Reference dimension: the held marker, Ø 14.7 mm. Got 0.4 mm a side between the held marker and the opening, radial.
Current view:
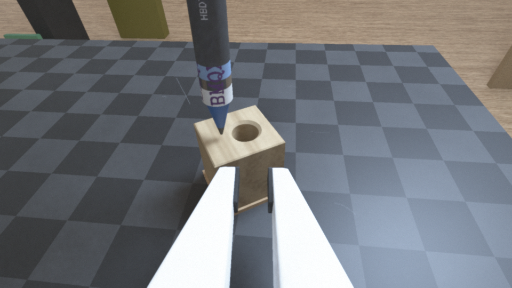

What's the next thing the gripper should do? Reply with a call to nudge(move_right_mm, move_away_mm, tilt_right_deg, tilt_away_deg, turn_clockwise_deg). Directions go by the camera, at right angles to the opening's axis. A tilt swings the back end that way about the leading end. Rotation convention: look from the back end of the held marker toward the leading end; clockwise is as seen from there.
nudge(12.9, 4.4, -2, -1, 0)
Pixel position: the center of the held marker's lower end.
[221, 133]
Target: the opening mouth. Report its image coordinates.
[245, 130]
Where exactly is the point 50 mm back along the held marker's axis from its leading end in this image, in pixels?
[211, 40]
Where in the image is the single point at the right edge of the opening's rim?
[258, 128]
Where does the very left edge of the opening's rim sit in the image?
[231, 131]
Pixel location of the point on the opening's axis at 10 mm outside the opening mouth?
[244, 116]
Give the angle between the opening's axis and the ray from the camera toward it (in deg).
49°
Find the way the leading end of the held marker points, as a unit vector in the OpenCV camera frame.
[0.00, 0.74, 0.67]
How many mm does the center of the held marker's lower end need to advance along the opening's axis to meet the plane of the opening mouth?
3.2 mm
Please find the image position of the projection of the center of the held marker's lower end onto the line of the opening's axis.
[244, 126]
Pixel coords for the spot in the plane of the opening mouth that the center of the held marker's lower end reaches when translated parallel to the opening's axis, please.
[222, 138]
